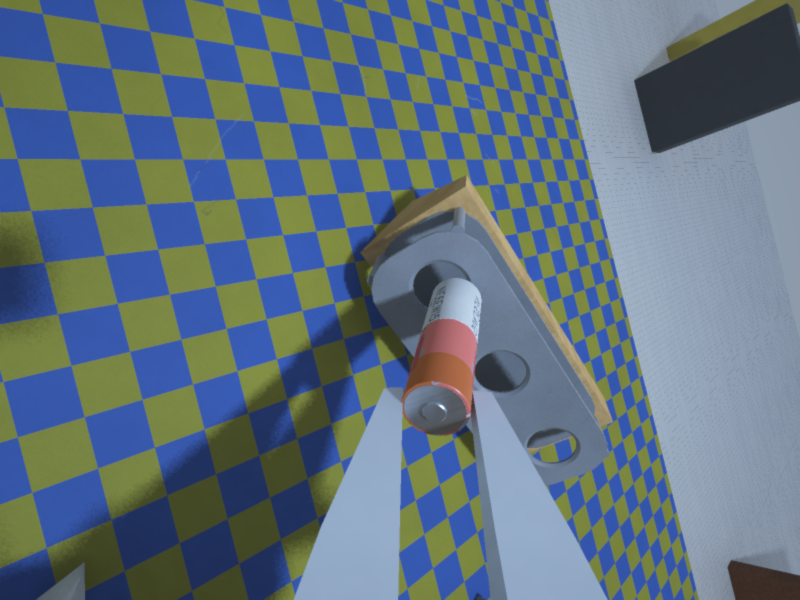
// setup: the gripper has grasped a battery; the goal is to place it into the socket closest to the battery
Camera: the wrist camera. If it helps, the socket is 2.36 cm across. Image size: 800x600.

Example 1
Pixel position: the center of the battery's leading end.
[456, 299]
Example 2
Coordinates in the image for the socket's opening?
[440, 288]
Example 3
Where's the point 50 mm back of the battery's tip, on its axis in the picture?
[442, 370]
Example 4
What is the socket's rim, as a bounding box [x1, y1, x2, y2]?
[412, 263, 467, 312]
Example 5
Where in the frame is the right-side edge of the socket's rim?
[467, 291]
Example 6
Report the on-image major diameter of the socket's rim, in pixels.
56 px
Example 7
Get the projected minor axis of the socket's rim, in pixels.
49 px
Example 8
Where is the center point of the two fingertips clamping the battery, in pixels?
[436, 395]
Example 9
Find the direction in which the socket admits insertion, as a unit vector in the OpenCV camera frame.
[0.14, -0.46, 0.88]
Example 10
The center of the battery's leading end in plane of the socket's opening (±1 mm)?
yes
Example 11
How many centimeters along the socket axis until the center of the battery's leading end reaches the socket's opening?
0.07 cm
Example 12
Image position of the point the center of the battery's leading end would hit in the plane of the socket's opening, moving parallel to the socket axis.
[456, 298]
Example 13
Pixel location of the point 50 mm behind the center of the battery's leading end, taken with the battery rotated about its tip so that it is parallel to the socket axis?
[451, 369]
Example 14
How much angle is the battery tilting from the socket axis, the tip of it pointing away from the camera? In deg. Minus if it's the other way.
-1
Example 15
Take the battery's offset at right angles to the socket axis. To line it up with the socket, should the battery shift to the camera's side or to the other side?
the camera's side
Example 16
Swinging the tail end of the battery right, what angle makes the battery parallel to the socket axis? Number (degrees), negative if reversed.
3
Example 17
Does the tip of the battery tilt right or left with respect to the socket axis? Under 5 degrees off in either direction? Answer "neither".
neither
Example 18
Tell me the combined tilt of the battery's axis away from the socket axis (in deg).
3 degrees
